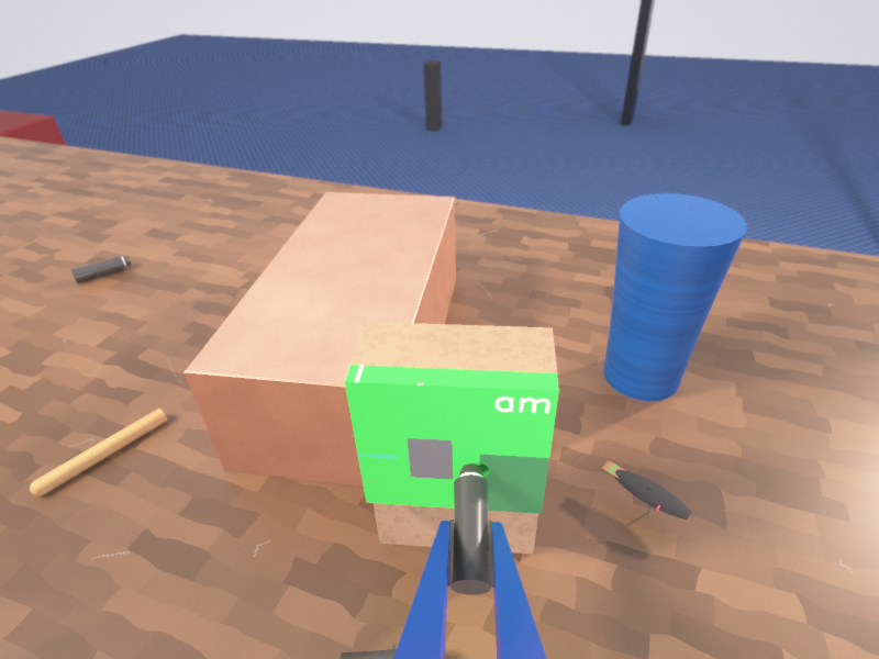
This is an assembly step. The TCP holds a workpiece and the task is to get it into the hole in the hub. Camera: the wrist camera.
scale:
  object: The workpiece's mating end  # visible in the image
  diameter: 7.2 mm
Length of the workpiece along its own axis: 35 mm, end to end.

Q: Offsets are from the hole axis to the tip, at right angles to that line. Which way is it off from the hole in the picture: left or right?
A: Left
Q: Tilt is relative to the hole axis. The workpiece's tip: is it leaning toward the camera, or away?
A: toward
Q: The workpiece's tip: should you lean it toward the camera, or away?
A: away
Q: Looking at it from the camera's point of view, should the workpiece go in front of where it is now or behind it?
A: behind
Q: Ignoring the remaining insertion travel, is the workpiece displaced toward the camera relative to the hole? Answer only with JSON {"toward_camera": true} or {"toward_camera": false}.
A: {"toward_camera": true}
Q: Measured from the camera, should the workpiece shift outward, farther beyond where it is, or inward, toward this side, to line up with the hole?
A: Outward
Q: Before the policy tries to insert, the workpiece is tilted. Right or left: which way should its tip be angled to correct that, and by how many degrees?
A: Right, 2.8 degrees
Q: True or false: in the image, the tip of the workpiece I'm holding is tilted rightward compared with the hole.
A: False
